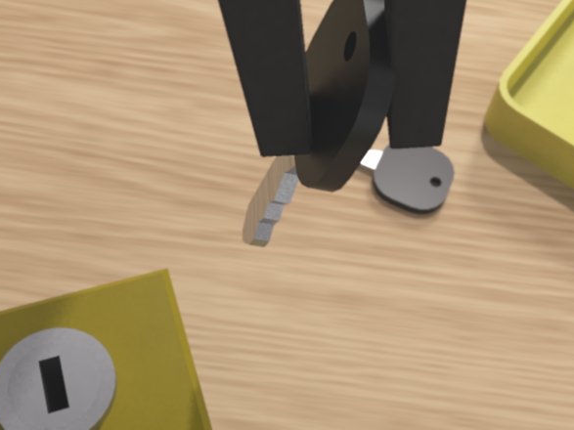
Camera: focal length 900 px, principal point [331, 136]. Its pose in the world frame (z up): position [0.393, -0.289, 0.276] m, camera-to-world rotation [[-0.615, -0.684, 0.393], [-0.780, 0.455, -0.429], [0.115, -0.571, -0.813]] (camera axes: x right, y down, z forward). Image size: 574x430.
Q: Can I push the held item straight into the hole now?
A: Not yet. Swing the held item's top 17 deg left and 3 deg closer to the camera, pivoting on its leading end. Turn it 17 deg counterclockwise, as seen from its top. Move the held item 33.4 mm left and 13.5 mm closer to the camera. Then slide it straight in.
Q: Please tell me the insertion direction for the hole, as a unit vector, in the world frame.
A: [0.00, 0.00, -1.00]
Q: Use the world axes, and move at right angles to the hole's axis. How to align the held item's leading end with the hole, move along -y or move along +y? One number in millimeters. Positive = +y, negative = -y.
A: 36.0
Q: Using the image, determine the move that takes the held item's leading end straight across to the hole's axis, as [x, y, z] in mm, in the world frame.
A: [2.5, 36.0, 0.0]
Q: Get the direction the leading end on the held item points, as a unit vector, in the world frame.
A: [0.08, 0.29, -0.95]
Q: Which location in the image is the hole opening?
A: [53, 384]
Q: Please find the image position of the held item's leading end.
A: [250, 237]
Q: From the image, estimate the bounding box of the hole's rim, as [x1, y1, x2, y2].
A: [38, 355, 69, 414]
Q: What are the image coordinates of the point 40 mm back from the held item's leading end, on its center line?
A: [348, 72]
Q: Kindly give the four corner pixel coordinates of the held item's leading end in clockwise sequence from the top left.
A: [242, 229], [257, 232], [257, 244], [242, 242]
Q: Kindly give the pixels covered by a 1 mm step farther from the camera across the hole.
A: 6.0
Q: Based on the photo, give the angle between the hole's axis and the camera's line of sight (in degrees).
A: 22 deg
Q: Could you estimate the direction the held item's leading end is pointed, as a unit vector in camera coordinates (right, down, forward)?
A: [-0.39, 0.62, 0.68]
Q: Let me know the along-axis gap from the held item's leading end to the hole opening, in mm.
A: 15.3 mm
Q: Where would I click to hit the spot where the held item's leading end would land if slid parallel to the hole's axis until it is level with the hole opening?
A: [246, 278]
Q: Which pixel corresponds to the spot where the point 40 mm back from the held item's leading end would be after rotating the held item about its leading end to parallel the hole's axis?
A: [263, 85]
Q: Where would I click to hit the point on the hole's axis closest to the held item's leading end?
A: [39, 348]
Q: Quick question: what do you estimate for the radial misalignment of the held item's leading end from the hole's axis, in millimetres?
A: 36.1 mm
